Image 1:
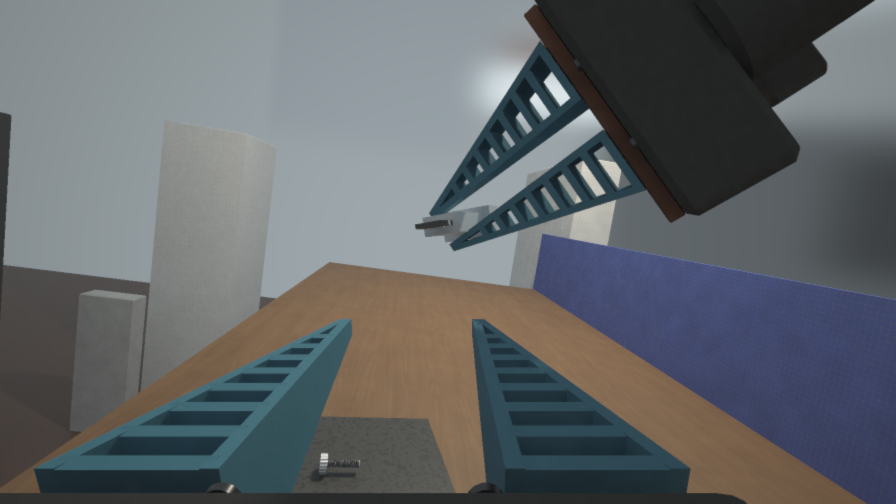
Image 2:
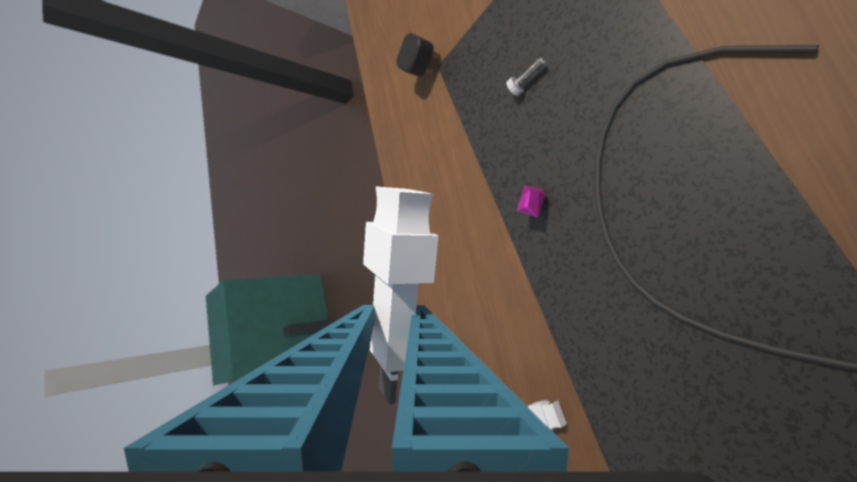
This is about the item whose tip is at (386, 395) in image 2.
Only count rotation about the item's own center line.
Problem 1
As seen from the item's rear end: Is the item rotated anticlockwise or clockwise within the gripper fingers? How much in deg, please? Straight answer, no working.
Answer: 25.0° anticlockwise
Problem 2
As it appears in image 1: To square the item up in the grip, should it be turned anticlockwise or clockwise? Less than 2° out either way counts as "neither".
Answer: Anticlockwise
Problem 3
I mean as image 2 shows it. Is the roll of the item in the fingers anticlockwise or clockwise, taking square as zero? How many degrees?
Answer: 25.0° anticlockwise
